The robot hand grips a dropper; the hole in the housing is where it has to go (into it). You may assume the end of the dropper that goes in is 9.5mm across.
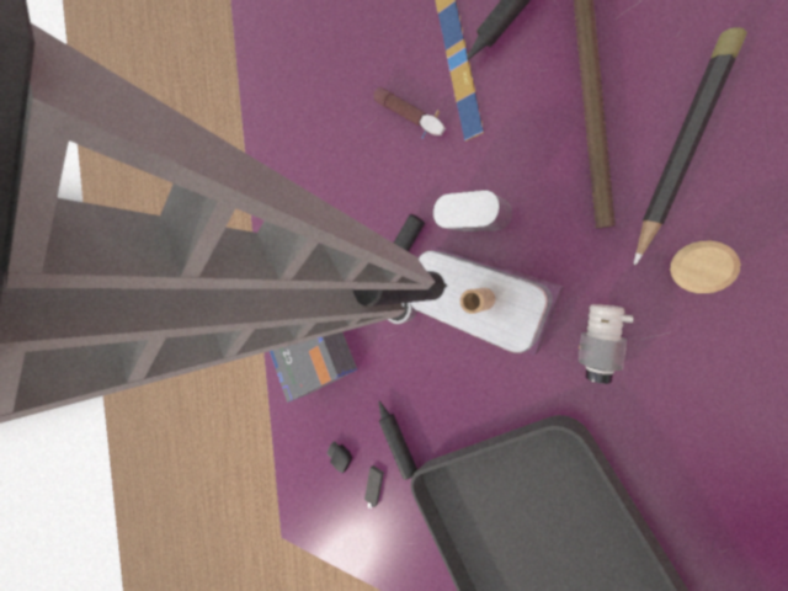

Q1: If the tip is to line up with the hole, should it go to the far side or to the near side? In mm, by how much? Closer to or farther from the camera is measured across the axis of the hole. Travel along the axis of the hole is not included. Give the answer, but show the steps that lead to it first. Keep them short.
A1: Tip at [446, 285], hole at [471, 301]
Gap along the axis ≈ 23.4 mm
Pushed straight in, it lands at [463, 283]
Its miss has a component of 5.6 px to the far side
Scale that way ≈ 1.55 px/mm
Offset = 5.6 / 1.55 = 3.6 mm
Answer: Near side, 3.6 mm

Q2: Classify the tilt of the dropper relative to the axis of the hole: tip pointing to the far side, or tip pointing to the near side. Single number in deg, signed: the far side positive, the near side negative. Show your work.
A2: If it were straight, the dropper would be seen about 26° from end-on
It's seen about 27° from end-on
Its back end leans 27 - 26 = 1° to the far side, so its tip points to the near side
Answer: -1
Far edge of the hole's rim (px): [462, 302]
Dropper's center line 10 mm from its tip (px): [437, 285]
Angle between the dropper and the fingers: 3°
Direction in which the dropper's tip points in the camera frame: [0.58, -0.03, 0.81]
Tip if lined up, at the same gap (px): [455, 304]
